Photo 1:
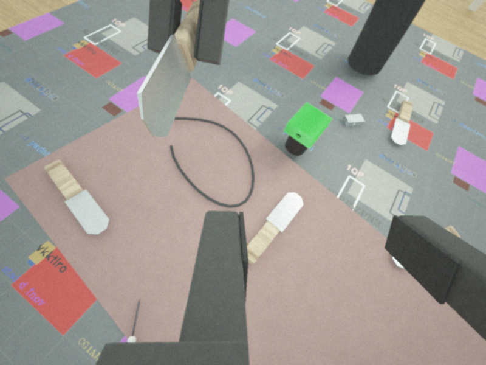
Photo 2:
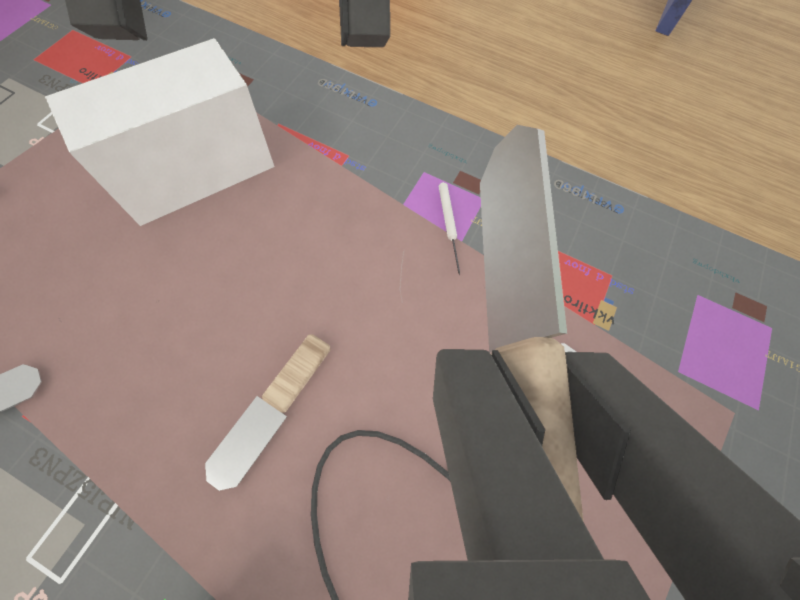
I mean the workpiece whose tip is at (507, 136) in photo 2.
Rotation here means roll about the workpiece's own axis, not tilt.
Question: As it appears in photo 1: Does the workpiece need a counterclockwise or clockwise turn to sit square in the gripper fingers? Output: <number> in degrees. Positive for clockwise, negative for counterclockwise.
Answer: 19
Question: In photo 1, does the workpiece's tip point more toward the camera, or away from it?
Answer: toward
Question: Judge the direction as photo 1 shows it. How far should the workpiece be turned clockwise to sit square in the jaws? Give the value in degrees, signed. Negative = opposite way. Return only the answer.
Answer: 19
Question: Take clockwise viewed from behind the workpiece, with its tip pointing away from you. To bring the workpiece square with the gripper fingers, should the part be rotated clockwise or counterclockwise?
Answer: counterclockwise
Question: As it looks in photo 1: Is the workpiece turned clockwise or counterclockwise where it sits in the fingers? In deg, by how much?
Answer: counterclockwise, 19°
